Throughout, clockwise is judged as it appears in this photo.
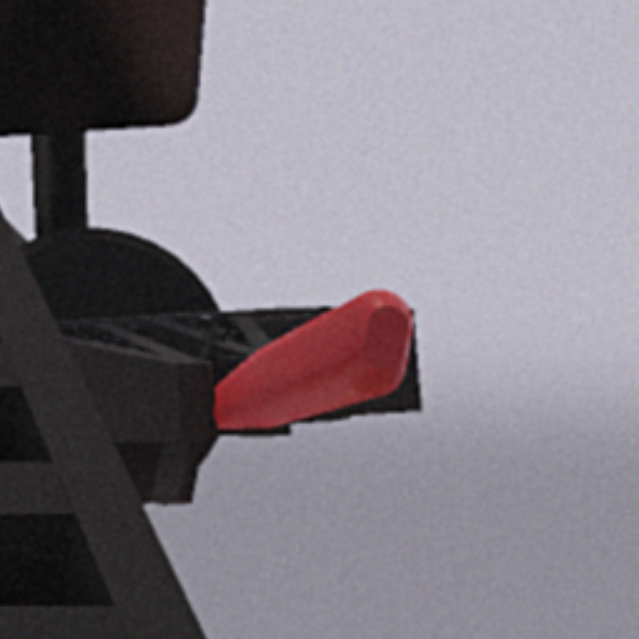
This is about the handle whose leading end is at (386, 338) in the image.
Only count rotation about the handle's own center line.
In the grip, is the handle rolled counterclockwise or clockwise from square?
clockwise
